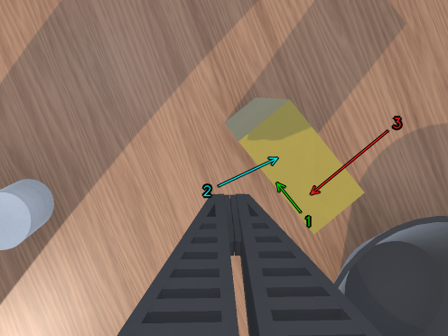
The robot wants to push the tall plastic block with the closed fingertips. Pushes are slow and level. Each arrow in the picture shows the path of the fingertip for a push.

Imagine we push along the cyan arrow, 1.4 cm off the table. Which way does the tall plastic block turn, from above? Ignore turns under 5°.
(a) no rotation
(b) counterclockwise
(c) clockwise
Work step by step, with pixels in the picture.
The push goes from (218, 185) to (277, 158).
In the picture, it goes mostly right.
The center of mass is at (277, 149). Projected to the push's height, it's at (266, 140).
The push's line passes below the center of mass.
Pushing right, below the center of mass, turns it counterclockwise.
Answer: b
